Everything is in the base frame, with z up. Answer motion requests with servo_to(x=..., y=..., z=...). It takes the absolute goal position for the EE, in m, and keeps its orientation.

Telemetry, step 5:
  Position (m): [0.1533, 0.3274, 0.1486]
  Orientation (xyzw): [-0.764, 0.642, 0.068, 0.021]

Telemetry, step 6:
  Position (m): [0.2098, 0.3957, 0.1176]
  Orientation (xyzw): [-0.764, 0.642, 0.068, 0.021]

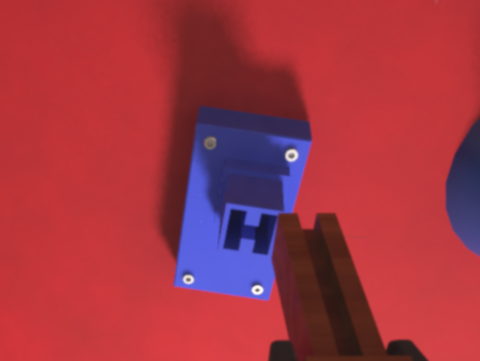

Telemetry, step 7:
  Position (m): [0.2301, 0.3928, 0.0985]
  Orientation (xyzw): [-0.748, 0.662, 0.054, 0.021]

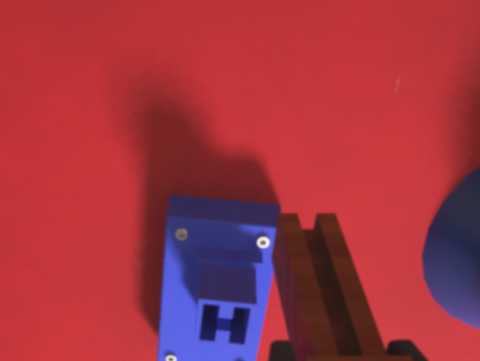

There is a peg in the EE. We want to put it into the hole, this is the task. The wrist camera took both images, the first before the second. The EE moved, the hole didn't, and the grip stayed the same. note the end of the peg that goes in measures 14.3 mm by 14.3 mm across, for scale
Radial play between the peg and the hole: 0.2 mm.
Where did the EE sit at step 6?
[0.2098, 0.3957, 0.1176]
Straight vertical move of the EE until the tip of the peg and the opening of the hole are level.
servo_to(x=0.2301, y=0.3928, z=0.0857)
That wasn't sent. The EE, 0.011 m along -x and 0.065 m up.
servo_to(x=0.2191, y=0.3928, z=0.1635)
